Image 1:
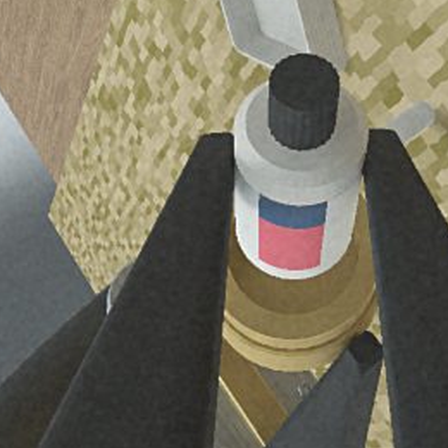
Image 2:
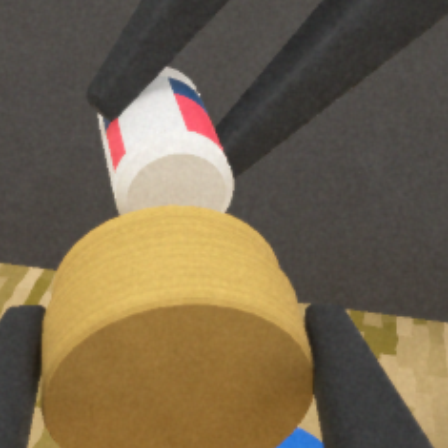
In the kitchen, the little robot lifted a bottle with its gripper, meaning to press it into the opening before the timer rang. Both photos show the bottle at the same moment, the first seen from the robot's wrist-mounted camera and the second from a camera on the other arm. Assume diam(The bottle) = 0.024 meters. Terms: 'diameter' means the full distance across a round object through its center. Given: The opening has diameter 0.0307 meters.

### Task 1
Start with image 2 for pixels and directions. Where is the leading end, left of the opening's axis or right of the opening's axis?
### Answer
right
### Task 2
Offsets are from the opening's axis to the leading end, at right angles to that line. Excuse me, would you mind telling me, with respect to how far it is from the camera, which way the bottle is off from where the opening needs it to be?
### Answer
Too near the camera
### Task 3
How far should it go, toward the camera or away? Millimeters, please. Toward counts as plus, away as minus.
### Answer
-2.0 mm
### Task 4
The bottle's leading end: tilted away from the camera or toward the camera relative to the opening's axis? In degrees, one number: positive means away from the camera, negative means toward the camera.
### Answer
-6
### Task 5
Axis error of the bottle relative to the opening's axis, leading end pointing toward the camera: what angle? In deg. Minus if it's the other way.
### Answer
6
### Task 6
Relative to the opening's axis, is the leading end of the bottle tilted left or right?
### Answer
right
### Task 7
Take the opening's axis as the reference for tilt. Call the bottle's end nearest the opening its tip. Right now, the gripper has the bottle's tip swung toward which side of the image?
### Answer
Right
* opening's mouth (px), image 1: (293, 246)
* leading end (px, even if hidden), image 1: (294, 227)
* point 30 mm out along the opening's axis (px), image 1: (291, 196)
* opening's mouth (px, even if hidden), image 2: (167, 294)
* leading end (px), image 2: (176, 197)
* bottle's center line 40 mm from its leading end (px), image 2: (148, 106)
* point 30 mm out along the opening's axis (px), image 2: (155, 190)
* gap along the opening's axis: 24.5 mm
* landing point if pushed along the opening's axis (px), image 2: (189, 283)
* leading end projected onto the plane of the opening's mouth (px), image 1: (295, 266)
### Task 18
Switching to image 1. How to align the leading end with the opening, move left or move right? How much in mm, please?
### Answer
left, 0.3 mm
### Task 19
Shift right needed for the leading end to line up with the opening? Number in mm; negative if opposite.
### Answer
-0.3
